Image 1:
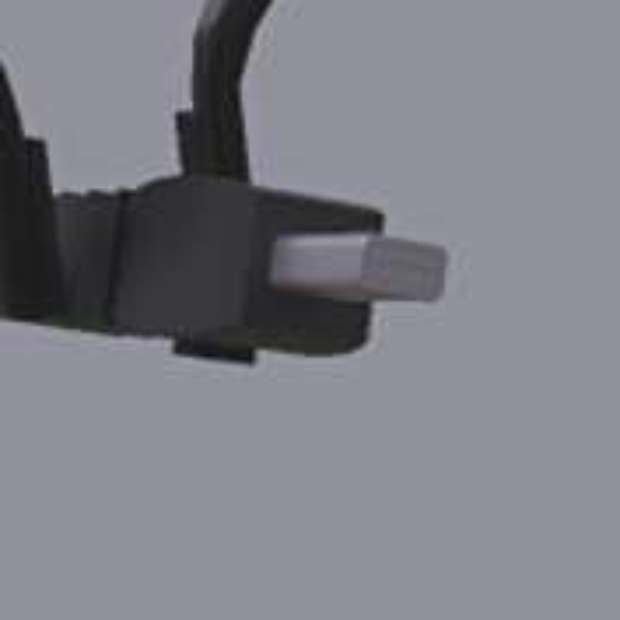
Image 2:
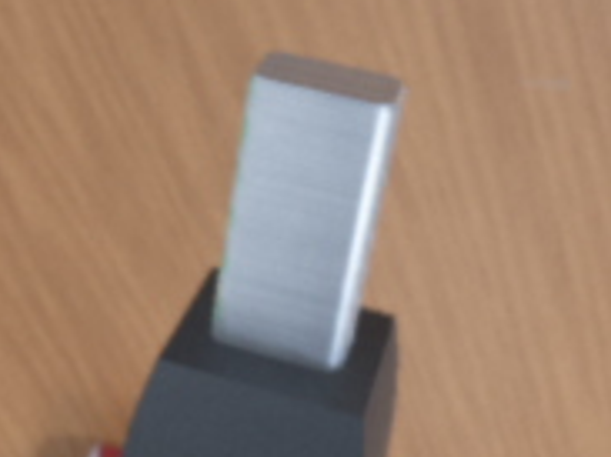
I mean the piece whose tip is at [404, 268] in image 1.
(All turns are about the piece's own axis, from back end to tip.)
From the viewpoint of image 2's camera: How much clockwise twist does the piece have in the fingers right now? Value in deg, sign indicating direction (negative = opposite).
18.7
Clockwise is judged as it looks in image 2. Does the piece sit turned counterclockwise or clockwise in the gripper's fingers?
Clockwise
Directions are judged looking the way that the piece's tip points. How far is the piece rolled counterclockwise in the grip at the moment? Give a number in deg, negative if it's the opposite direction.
18.7
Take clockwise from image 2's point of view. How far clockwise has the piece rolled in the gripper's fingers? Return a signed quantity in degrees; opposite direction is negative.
18.7
